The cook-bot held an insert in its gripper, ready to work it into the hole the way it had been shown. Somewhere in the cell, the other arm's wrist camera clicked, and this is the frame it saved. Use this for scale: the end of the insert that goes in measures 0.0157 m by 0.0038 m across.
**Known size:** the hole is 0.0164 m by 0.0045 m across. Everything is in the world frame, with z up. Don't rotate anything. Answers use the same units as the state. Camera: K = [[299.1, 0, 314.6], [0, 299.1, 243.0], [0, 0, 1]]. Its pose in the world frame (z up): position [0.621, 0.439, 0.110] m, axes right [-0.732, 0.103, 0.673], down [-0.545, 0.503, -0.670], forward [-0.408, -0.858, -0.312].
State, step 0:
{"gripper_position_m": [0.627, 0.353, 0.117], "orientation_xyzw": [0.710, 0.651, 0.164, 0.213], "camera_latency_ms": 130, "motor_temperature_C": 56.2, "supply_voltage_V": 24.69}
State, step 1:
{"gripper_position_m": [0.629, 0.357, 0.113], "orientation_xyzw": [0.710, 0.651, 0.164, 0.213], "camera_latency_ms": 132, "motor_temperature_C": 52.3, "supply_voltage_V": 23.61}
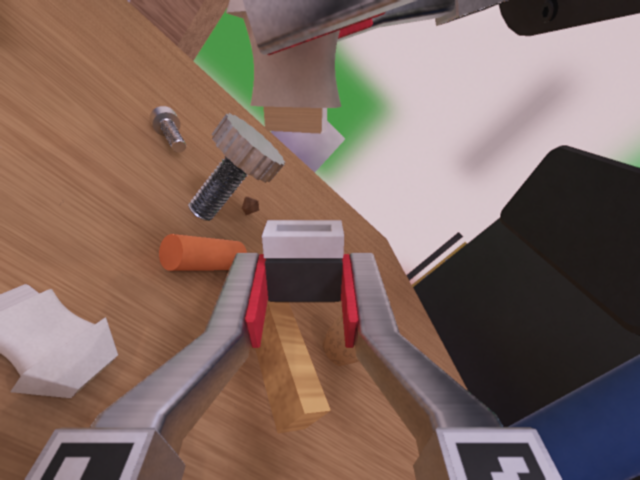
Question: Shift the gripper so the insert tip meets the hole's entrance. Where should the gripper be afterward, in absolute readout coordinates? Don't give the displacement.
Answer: [0.610, 0.361, 0.094]
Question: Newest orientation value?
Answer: [0.710, 0.651, 0.164, 0.213]
